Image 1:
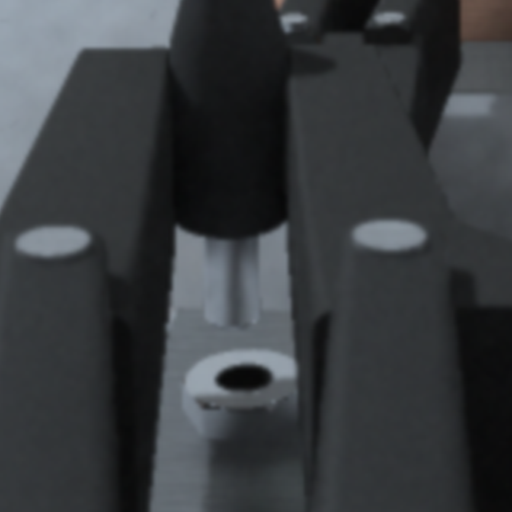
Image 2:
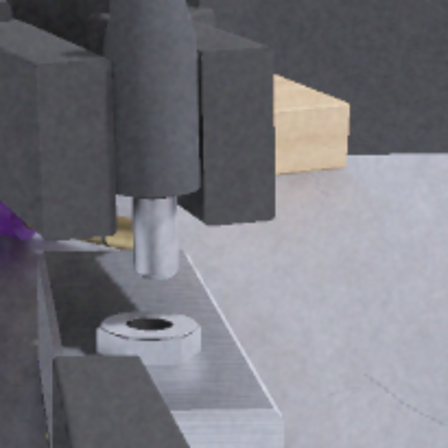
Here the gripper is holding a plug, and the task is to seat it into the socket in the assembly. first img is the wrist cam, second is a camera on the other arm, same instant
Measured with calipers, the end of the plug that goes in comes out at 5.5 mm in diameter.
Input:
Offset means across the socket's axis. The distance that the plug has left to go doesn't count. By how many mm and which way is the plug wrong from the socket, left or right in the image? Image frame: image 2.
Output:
0.8 mm right
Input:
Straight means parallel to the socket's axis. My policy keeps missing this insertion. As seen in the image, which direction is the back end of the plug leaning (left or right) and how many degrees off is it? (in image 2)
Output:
Left, 2 degrees
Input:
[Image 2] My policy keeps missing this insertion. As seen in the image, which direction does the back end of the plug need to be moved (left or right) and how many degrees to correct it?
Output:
Right, 2 degrees
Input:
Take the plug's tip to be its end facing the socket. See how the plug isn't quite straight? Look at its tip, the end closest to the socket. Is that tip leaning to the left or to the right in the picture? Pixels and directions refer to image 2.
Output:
Right
